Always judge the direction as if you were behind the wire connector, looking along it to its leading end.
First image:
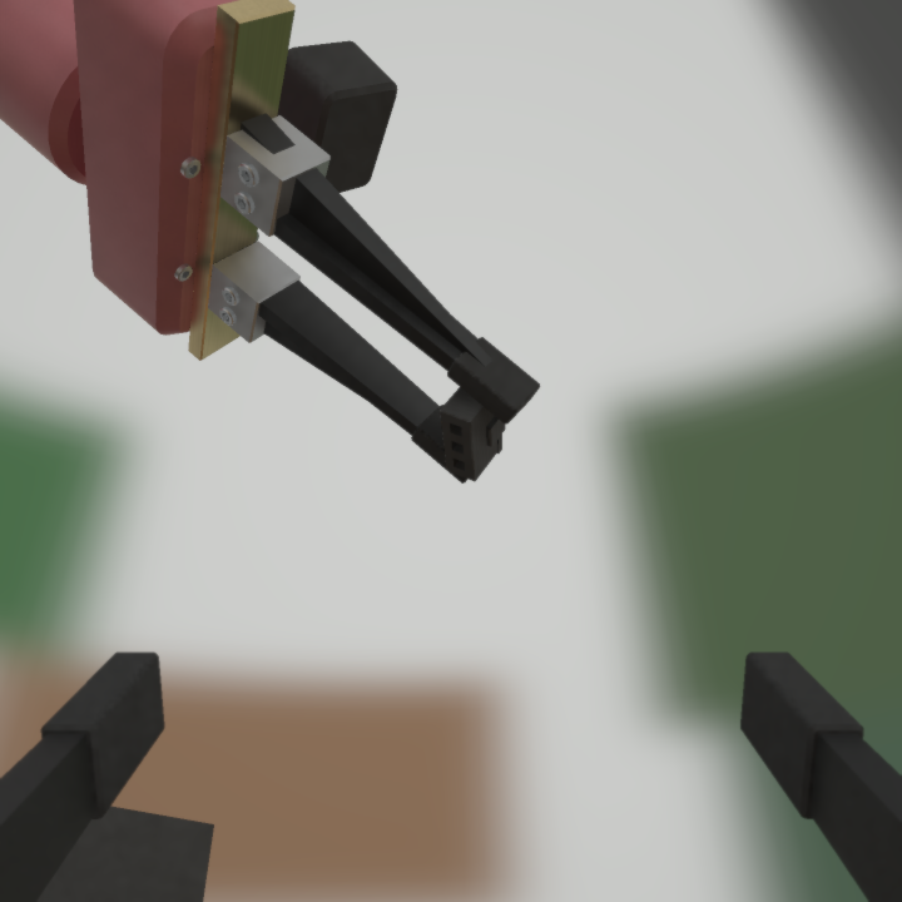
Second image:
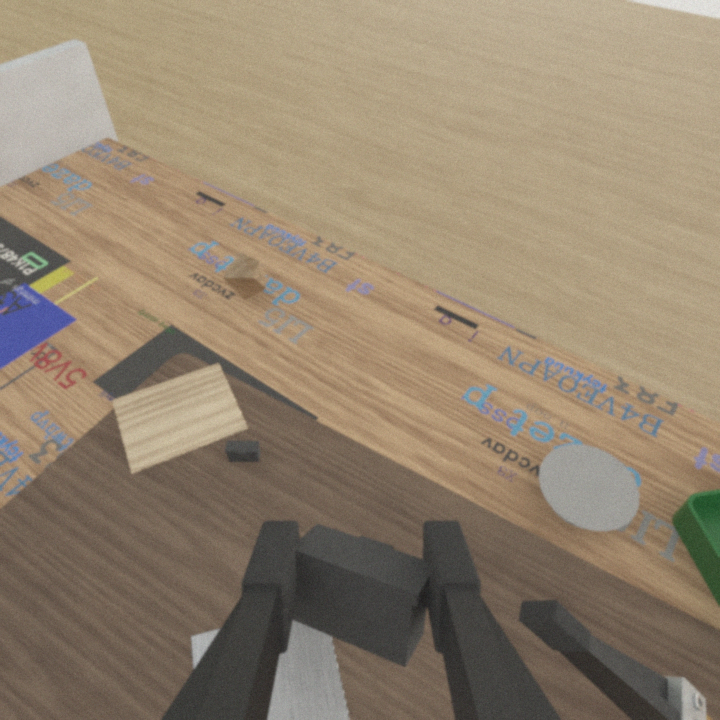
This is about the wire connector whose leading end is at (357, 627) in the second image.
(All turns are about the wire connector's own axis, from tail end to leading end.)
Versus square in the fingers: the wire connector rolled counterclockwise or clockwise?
clockwise

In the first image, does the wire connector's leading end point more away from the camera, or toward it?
toward

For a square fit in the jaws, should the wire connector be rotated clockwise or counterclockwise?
counterclockwise

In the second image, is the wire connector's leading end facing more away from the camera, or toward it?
away
